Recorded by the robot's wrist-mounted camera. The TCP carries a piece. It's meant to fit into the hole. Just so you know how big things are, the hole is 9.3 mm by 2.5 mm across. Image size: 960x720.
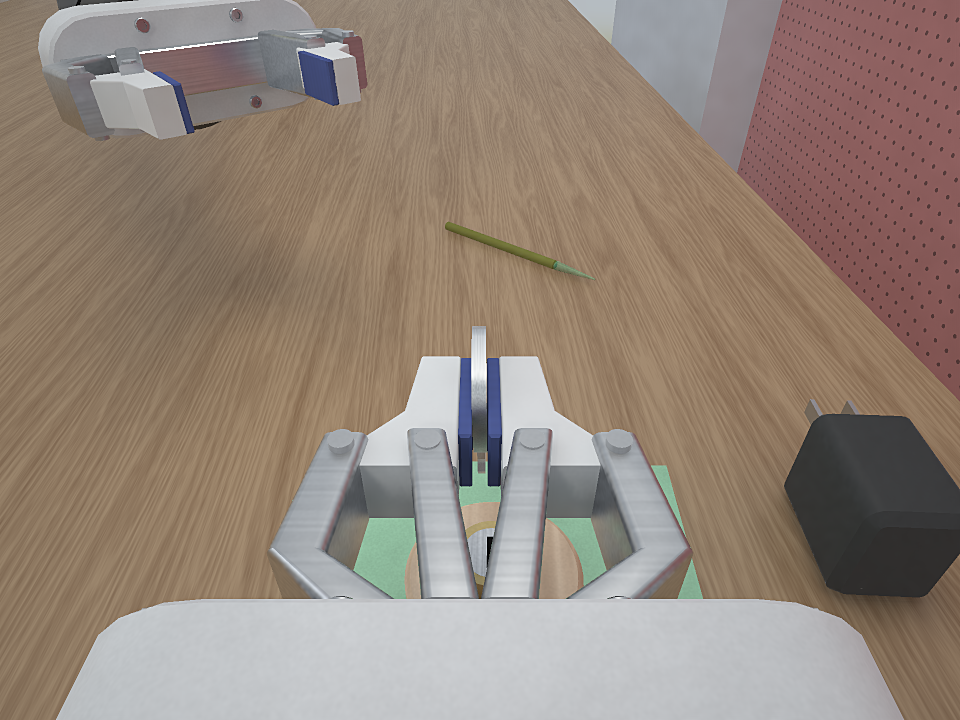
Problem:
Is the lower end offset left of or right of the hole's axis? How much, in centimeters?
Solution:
0.3 cm left
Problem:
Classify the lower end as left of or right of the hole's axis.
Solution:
left
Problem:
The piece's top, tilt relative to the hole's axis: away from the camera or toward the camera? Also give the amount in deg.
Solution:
10° toward
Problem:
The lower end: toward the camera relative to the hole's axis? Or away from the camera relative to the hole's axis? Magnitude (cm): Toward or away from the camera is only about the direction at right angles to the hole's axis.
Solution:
0.9 cm away
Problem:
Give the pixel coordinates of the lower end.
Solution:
[481, 468]
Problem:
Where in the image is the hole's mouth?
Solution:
[491, 552]
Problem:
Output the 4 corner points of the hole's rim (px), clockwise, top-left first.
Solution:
[487, 536], [496, 536], [496, 568], [486, 568]
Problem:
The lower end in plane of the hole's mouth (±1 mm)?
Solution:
no
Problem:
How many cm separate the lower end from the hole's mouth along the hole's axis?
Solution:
2.1 cm
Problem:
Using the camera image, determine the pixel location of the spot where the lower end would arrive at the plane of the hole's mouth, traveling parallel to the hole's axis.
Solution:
[481, 523]
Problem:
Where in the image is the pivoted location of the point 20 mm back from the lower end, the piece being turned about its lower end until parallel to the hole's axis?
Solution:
[481, 408]
